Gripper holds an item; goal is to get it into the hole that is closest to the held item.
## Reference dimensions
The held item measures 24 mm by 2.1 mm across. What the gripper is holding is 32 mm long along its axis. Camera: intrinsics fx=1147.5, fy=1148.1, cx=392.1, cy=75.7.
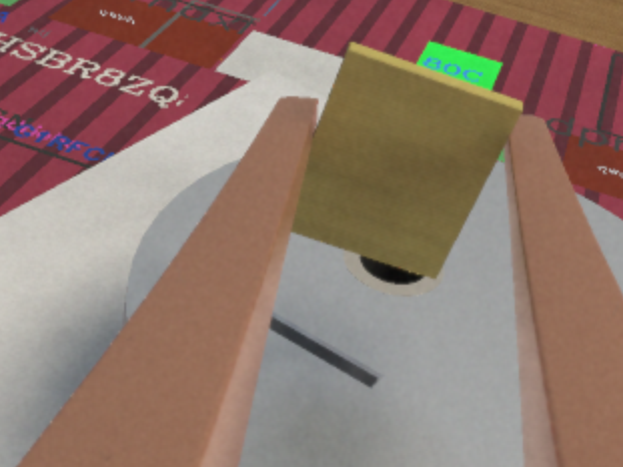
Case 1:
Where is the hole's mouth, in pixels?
(307,341)
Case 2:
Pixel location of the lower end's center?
(357,250)
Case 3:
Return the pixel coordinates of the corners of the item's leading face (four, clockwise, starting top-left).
(279,219), (436,270), (435,280), (277,228)
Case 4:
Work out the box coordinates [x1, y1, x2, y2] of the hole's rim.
[237, 299, 379, 385]
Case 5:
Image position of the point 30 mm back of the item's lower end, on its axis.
(431,87)
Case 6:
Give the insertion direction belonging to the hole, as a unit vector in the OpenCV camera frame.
[-0.20, 0.86, 0.46]
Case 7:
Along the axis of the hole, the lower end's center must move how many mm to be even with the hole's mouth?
18.7 mm
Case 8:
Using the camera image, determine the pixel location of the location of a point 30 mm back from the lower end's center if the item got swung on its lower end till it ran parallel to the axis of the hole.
(400,69)
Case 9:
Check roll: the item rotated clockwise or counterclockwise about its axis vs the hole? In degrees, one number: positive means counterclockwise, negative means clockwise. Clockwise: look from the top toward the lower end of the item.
27
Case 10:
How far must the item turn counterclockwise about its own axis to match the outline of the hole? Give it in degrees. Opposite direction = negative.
-27
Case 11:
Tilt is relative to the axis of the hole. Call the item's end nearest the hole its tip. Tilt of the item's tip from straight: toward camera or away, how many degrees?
Away, 4°
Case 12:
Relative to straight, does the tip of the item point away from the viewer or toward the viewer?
away
